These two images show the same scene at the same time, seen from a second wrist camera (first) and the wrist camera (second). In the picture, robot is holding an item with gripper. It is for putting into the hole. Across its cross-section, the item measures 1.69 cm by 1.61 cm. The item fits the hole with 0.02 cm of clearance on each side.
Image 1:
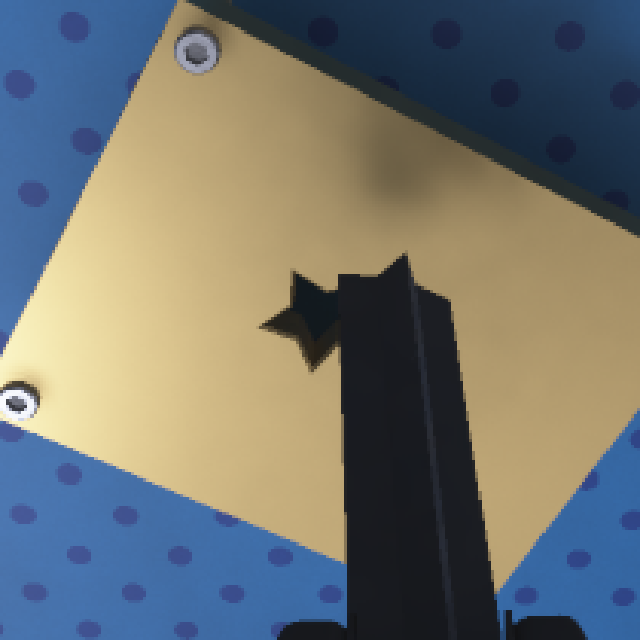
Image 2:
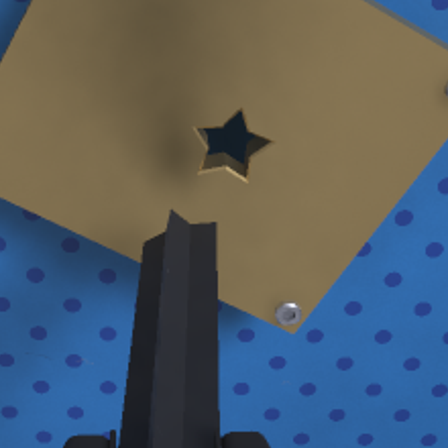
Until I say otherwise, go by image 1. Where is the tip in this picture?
[389, 302]

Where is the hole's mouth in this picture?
[321, 320]

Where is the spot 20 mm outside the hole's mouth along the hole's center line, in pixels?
[314, 390]

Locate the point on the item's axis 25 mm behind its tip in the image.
[397, 405]

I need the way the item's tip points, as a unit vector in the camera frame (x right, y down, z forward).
[-0.07, -0.54, 0.84]

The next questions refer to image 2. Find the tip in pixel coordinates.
[183, 242]

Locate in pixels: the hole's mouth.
[231, 147]

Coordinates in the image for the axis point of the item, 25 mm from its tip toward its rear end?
[180, 304]

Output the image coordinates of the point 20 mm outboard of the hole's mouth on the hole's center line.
[238, 188]

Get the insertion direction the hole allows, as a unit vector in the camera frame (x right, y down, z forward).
[-0.02, -0.50, 0.86]

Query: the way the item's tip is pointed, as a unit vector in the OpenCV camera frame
[0.04, -0.47, 0.88]

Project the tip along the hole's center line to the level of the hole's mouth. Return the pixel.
[181, 201]

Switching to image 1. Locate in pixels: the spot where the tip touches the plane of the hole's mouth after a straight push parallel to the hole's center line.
[390, 242]

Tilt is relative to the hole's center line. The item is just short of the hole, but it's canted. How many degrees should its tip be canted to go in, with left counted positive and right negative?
-3°

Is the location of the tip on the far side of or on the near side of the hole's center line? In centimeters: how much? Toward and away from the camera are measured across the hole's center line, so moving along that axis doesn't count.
Near side, 1.51 cm

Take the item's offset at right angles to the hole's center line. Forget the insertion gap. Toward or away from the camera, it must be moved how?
Away from the camera

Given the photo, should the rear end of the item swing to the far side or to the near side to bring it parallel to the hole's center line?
Near side

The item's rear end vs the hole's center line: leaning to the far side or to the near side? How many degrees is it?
Far side, 2 degrees
